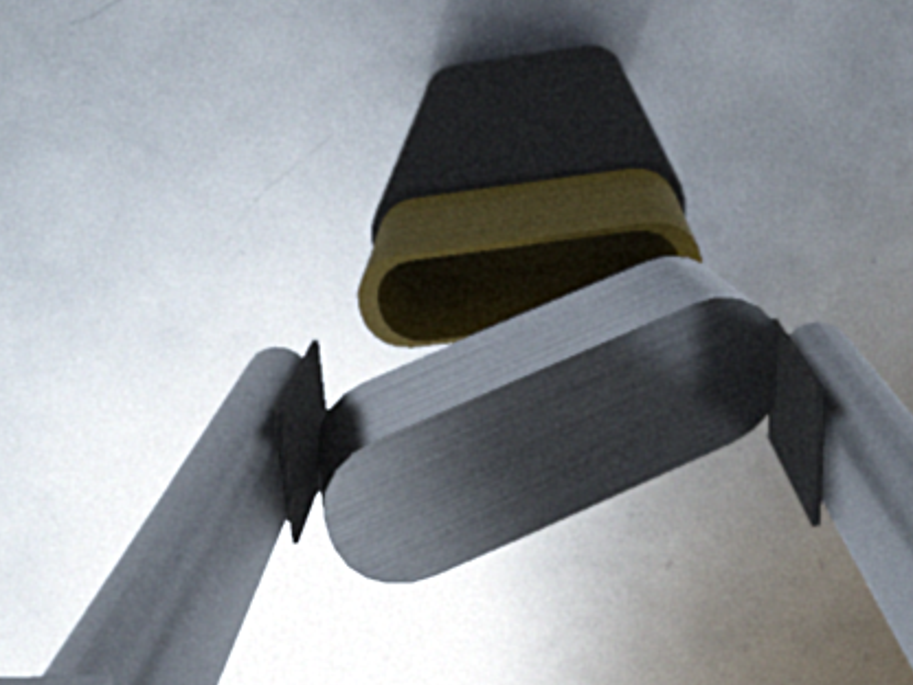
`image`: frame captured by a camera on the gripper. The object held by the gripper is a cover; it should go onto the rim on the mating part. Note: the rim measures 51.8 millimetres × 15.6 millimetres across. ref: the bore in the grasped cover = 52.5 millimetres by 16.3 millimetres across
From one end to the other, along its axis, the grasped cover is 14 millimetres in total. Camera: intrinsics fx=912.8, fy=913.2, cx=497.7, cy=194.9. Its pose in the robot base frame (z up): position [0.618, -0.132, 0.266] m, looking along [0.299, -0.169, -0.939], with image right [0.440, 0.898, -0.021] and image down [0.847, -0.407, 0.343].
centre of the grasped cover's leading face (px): (531, 384)
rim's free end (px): (528, 287)
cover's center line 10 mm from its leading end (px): (554, 424)
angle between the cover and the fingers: 15°
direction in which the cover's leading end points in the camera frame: [-0.23, -0.27, 0.93]
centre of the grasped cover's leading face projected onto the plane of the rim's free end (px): (529, 303)
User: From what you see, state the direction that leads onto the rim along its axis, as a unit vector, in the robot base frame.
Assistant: [0.00, 0.00, -1.00]
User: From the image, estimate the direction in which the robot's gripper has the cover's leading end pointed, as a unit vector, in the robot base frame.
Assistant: [-0.06, -0.26, -0.96]
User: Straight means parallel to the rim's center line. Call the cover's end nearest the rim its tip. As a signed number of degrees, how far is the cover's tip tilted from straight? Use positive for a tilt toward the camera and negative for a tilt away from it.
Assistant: -3°
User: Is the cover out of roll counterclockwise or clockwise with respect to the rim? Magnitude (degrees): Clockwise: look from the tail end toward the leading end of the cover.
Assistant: counterclockwise, 10°
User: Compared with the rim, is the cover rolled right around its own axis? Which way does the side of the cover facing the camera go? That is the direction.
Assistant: no
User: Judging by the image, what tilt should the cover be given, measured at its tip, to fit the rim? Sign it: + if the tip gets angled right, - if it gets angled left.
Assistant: 15°
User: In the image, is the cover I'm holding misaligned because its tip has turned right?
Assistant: No
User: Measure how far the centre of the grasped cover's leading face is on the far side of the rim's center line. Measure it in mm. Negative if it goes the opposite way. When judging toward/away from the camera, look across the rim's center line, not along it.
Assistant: +3
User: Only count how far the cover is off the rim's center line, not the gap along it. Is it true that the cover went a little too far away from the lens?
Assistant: Yes
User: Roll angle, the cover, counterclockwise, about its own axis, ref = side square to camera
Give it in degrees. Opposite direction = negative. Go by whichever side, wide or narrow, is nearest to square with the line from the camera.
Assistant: -9
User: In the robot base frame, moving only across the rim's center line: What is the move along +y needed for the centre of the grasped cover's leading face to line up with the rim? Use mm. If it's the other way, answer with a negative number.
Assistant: +1
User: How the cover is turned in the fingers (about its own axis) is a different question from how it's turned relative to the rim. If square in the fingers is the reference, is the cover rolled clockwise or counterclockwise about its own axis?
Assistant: counterclockwise
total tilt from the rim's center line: 15°
